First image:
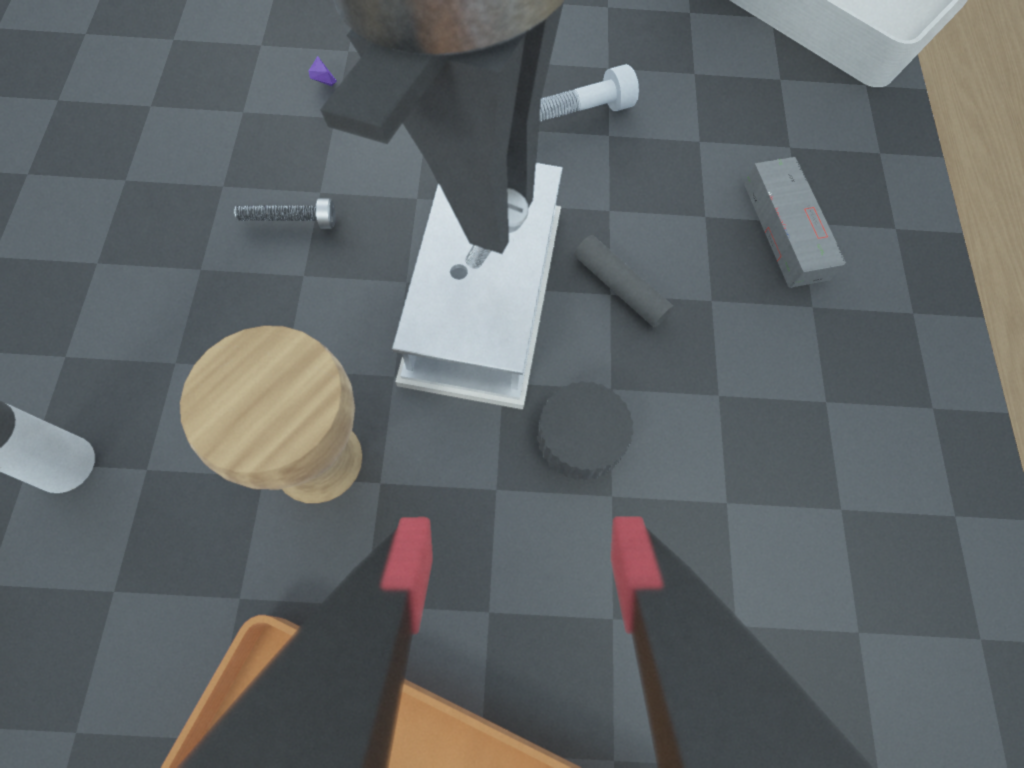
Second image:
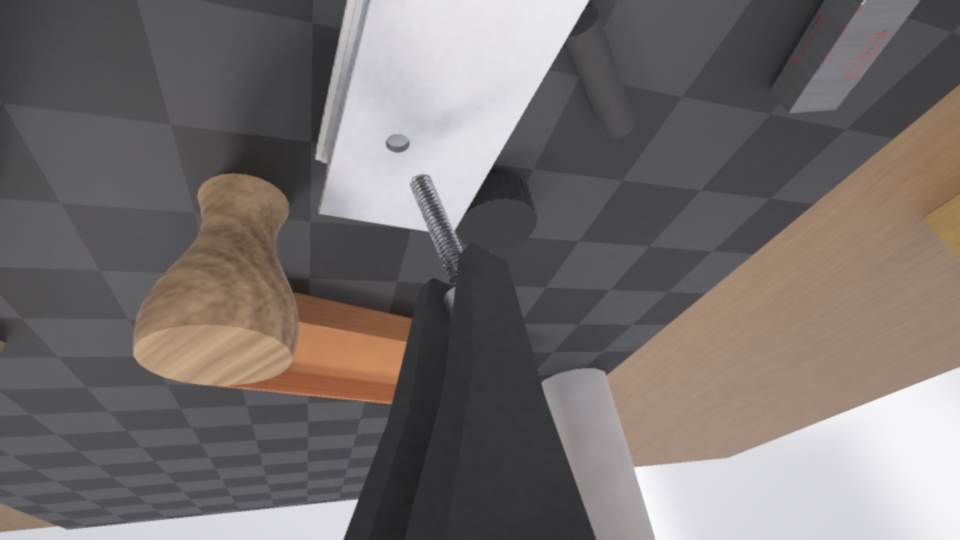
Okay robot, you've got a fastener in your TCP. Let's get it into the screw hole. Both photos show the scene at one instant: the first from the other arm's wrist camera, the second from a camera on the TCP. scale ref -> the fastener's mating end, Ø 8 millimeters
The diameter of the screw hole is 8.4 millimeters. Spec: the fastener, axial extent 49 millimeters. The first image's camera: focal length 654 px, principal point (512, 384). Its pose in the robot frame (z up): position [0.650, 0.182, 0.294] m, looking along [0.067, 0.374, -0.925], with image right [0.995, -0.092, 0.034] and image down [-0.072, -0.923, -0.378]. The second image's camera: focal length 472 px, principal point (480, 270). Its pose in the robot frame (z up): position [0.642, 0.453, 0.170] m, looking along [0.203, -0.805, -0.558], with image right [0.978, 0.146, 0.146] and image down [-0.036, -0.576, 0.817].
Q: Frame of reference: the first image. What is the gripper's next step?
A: Tilt the fastener's rear end 16° left and 9° to the far side, pivoting on its tip. Move the fastener 6.8 mm left and 3.7 mm to the far side. Then guide it straight in.
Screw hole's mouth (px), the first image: (458, 271)
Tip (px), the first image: (473, 260)
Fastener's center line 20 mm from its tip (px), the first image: (486, 241)
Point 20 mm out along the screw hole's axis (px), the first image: (457, 246)
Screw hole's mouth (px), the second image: (397, 143)
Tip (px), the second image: (419, 180)
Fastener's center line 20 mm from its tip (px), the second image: (440, 228)
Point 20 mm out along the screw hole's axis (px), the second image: (400, 184)
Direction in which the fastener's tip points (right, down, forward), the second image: [-0.38, -0.86, 0.34]
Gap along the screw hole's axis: 14.1 mm
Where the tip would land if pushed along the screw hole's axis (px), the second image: (416, 152)
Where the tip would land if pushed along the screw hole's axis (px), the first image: (474, 278)
